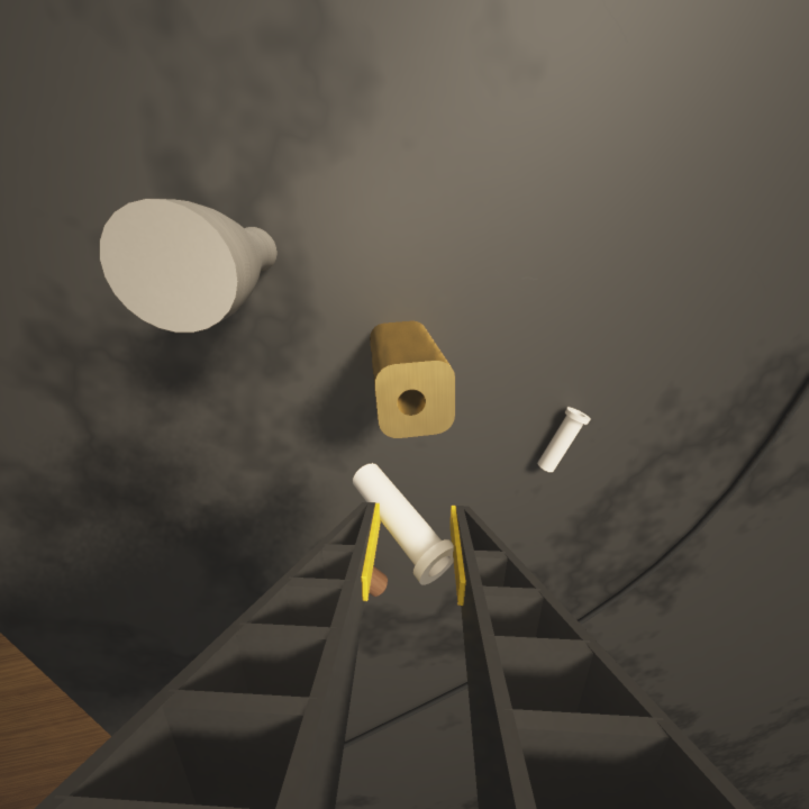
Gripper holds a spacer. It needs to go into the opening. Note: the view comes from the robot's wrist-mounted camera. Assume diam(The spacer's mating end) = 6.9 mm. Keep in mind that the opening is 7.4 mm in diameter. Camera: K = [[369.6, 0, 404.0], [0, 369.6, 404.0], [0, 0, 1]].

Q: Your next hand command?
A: Tilt the spacer's back end 28° left and 17° closer to the camera, pivoting on its tip. Shift the spacer 13.6 mm right and 10.2 mm closer to the camera. Then slide it straight in.
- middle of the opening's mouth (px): (411, 402)
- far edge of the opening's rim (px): (413, 415)
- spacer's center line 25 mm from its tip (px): (434, 560)
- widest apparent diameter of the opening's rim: 29 px
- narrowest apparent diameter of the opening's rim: 26 px
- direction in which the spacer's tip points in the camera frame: [-0.59, -0.52, 0.62]
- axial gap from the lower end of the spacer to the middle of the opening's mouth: 13.4 mm
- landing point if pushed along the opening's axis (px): (364, 444)
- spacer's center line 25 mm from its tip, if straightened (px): (368, 564)
